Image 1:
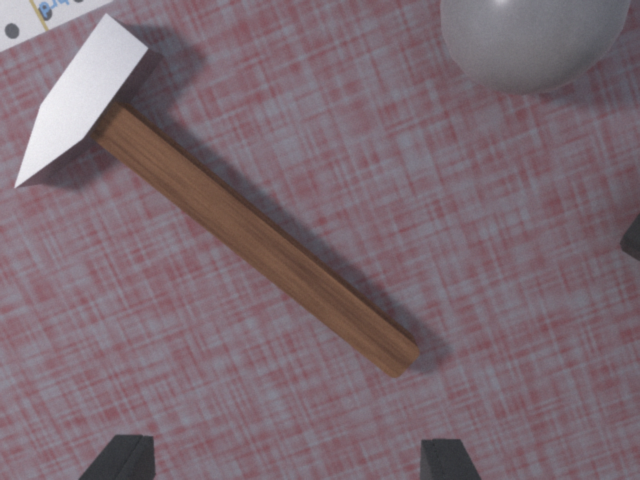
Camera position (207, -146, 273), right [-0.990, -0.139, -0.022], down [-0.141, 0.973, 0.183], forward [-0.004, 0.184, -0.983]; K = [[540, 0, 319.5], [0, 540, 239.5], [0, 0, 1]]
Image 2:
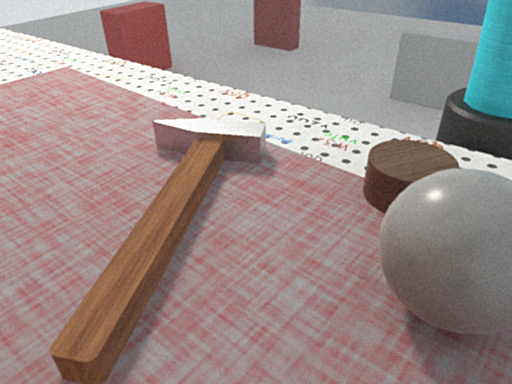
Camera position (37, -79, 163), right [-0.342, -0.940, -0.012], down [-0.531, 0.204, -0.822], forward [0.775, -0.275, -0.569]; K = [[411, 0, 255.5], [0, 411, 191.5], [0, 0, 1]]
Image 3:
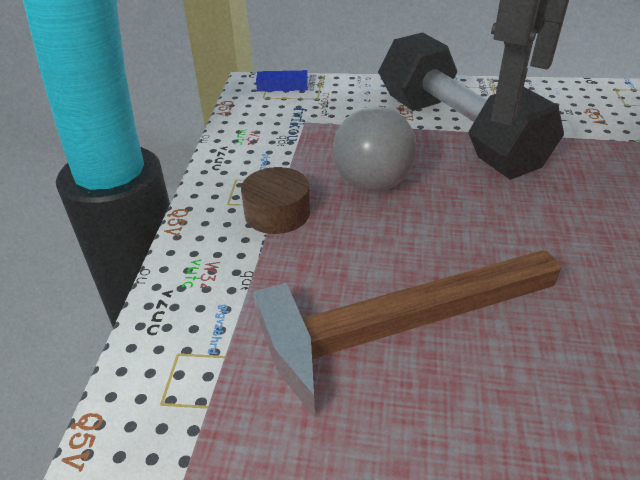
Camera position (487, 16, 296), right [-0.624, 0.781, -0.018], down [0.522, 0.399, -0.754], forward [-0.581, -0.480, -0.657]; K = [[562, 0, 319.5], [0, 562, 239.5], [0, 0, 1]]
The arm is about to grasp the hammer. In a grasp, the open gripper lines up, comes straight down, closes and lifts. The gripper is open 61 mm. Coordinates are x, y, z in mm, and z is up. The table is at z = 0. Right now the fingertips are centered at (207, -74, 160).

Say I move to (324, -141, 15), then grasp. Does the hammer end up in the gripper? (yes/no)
yes
